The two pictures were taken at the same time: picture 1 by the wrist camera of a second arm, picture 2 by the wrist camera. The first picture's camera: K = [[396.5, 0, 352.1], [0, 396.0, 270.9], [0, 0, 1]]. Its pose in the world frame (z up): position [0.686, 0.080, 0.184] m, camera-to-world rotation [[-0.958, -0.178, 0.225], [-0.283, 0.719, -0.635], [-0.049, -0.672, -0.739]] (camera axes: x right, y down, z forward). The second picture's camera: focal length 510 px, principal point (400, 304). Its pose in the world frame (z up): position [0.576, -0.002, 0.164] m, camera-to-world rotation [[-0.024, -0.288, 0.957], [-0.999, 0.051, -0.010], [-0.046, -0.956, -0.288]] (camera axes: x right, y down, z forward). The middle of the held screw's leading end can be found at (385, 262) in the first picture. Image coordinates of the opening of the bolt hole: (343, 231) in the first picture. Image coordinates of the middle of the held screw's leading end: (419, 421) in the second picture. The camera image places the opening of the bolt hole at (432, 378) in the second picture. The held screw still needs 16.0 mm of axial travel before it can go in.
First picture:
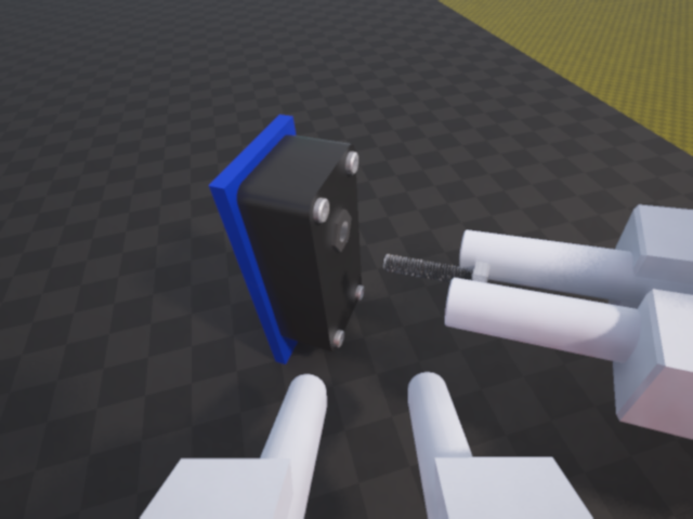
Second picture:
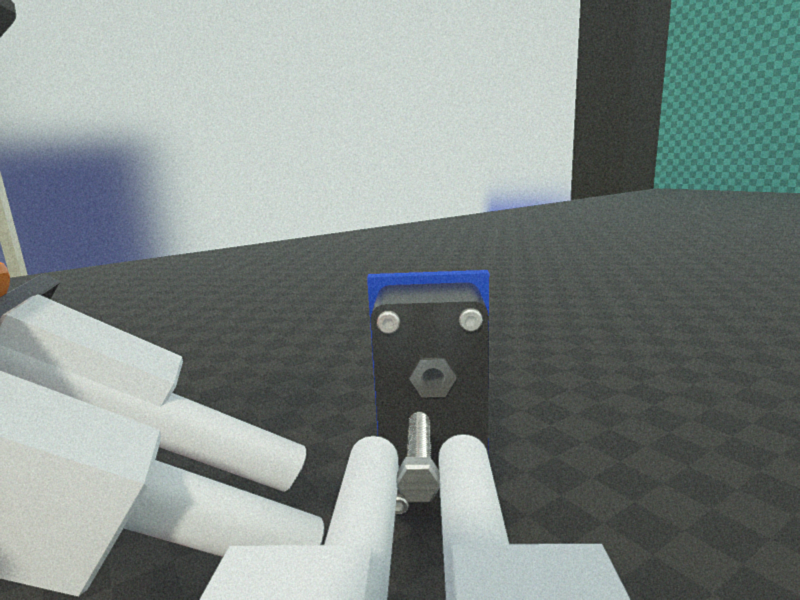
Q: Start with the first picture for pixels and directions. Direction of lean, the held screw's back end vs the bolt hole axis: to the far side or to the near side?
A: near side

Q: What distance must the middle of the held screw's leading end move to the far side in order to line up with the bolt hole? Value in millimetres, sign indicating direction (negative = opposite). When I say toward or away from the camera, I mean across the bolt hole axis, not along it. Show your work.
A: The first picture: tip at (385, 262), bolt hole at (343, 231)
The second picture: tip at (419, 421), bolt hole at (432, 378)
Let g be the gap along the axis, d the offset away from the first picture's camera, and s the offset downward in the first picture
s ≈ 7.0 mm
In the first picture it looks 15.5 mm out along the axis: 0.95 g + 0.31 d - 0.01 s = 15.5
In the second picture it looks -4.4 mm across the axis (right is positive): 0.69 d - 0.73 s = -4.4
Solving: g = 16.1 mm, d = 1.0 mm
=> -1.0

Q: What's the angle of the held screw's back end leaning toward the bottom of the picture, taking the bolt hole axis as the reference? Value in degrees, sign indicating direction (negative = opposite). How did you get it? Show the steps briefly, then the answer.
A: Tip at (385, 262)
30 mm back along its center line: (481, 279)
If it were straight, that would be at (480, 284)
The difference has a component of 4.8 px toward the top of the picture
At about 3.29 px/mm, that's 4.8 / 3.29 = 1.5 mm
Its back end leans asin(1.5 / 30) = 3° that way, so its tip points toward the bottom of the picture
=> -3
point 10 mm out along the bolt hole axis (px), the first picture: (372, 237)
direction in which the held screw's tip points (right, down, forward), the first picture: [-0.93, -0.18, 0.31]
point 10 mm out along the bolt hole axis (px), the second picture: (433, 393)
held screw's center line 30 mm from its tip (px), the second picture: (418, 480)
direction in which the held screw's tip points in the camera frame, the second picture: [0.04, -0.23, 0.97]
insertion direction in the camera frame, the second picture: [0.04, -0.29, 0.96]
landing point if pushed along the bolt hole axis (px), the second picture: (419, 395)
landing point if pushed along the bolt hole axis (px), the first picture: (340, 252)
